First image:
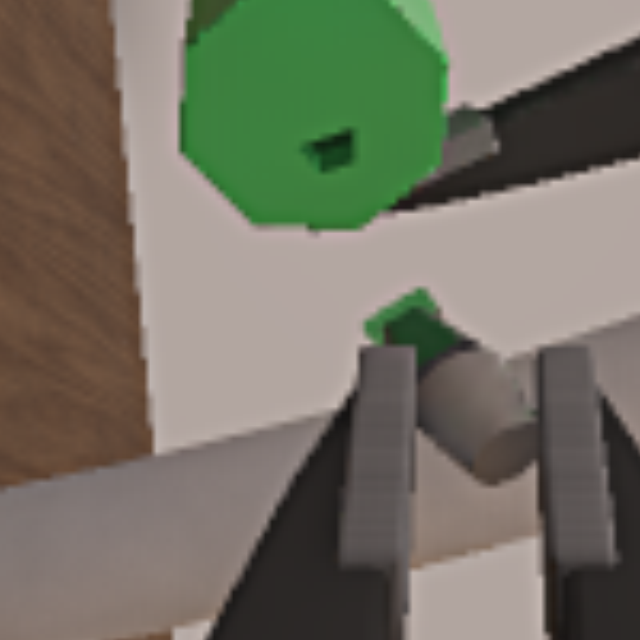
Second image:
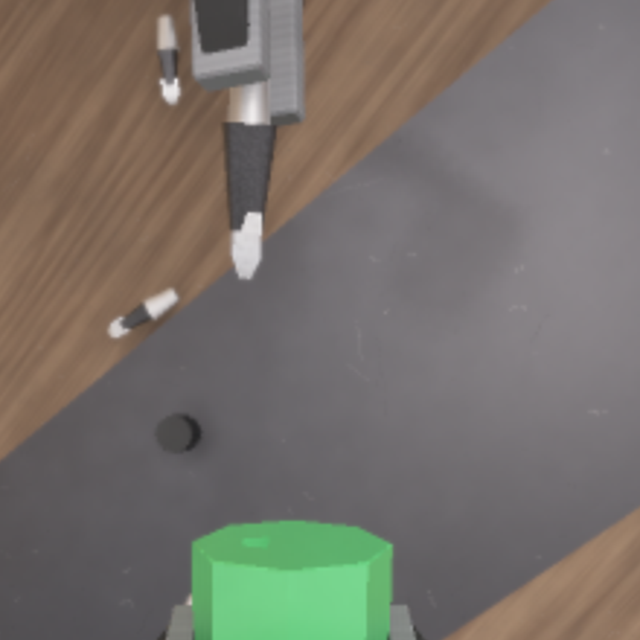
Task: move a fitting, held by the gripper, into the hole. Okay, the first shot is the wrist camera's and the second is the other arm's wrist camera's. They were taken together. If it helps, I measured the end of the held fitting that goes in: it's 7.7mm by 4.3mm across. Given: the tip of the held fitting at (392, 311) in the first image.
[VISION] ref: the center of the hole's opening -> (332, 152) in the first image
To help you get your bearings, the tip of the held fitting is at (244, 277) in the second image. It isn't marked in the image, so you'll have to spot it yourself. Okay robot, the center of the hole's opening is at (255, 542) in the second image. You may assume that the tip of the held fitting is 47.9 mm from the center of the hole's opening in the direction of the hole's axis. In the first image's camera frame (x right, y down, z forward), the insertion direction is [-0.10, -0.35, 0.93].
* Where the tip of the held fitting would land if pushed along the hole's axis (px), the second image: (245, 548)
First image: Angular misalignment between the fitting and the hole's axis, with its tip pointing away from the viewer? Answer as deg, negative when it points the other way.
6
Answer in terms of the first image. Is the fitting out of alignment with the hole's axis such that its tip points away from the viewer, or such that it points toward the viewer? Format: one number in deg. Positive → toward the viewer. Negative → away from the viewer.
-6
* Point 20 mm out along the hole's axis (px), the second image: (255, 436)
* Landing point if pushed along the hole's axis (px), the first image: (368, 152)
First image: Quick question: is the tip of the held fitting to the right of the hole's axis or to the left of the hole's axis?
Right
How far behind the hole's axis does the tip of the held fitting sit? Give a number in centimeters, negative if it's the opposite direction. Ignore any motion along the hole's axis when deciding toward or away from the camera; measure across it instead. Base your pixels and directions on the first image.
0.05
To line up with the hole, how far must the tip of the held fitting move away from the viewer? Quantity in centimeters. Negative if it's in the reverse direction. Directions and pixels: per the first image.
-0.05
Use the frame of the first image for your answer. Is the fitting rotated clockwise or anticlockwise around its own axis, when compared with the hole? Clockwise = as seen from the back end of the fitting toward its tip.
Anticlockwise
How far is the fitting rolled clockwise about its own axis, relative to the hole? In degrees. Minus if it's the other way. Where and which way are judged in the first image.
-10
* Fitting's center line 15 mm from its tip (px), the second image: (247, 182)
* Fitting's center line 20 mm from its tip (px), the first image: (445, 376)
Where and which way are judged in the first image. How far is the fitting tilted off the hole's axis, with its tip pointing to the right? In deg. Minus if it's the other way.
-12
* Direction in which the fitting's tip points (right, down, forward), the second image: [-0.06, 0.91, 0.41]
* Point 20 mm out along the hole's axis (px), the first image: (337, 211)
